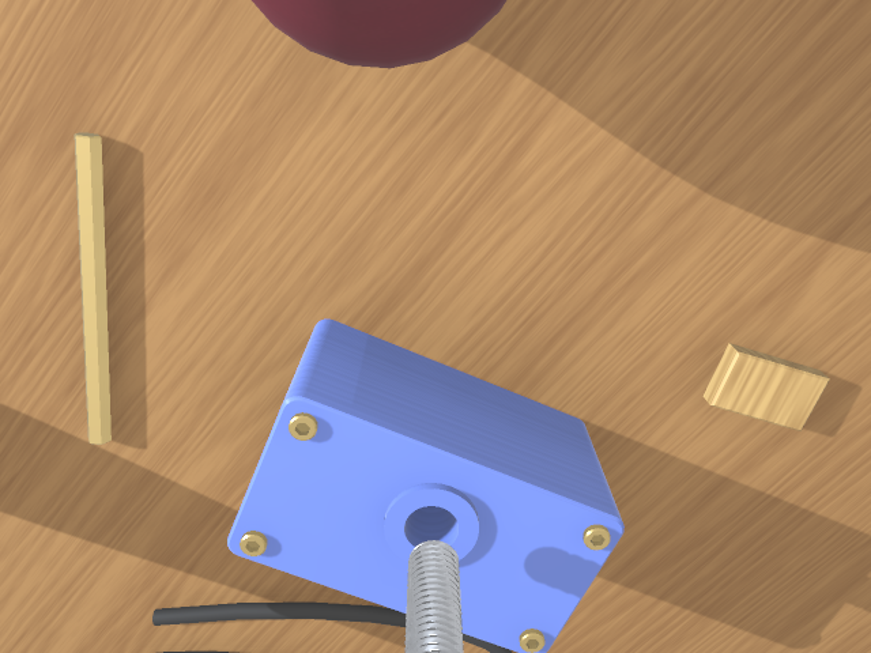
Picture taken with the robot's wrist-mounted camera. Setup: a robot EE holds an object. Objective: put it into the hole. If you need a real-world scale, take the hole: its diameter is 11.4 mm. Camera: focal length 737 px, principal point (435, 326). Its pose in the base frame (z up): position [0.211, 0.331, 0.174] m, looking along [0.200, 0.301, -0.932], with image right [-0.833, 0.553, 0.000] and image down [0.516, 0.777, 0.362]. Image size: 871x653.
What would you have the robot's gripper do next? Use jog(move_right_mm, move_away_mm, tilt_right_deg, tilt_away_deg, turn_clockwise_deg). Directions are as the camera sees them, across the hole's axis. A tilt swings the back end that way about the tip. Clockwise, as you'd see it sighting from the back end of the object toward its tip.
jog(-0.4, 0.2, 0, 0, 0)

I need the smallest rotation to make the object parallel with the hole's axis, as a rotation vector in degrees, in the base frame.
[0, 0, 0]

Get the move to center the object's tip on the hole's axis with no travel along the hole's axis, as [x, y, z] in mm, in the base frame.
[0.5, -0.1, 0.0]

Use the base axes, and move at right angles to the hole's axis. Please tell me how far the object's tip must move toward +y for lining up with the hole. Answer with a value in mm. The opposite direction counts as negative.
-0.1

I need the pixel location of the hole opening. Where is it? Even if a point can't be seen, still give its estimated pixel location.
(431, 529)

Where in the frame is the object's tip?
(433, 559)

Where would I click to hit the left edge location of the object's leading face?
(409, 559)

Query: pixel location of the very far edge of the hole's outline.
(431, 551)

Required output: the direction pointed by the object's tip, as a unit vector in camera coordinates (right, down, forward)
[-0.01, -0.36, 0.93]

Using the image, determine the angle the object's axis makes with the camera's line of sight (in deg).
39

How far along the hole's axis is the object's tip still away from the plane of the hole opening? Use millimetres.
9.9 mm

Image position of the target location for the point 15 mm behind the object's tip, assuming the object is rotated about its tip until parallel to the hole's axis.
(433, 615)

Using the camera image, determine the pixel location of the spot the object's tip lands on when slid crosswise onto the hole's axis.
(431, 560)

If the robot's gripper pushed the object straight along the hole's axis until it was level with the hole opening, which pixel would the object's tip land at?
(433, 528)
